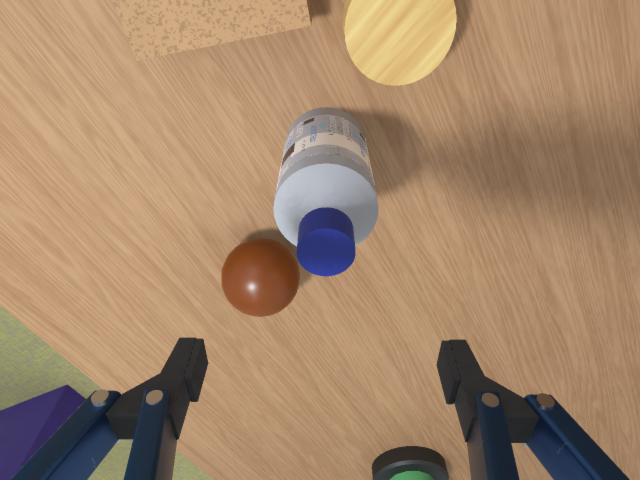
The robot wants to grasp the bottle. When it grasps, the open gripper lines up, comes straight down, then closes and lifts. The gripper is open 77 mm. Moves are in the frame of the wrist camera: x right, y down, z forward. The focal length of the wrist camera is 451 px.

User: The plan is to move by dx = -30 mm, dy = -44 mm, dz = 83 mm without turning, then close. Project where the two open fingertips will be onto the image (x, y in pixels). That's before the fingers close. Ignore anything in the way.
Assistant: (187, 226) and (337, 227)

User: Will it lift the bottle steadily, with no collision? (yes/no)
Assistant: no

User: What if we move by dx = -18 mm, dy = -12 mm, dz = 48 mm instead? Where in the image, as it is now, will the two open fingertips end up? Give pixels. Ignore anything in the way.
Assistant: (193, 296) and (369, 297)

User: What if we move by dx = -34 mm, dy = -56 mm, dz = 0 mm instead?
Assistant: (102, 180) and (334, 181)

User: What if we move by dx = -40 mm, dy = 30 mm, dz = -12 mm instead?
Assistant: (66, 456) and (318, 458)

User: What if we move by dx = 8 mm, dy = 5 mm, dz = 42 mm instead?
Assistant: (249, 336) and (430, 338)

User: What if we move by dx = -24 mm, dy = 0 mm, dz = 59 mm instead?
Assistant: (186, 319) and (352, 320)

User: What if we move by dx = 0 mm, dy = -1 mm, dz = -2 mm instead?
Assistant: (204, 349) and (440, 351)

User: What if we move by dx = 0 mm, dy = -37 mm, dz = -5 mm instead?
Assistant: (202, 239) and (442, 241)

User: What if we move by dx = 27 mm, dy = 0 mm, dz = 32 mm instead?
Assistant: (294, 330) and (486, 331)
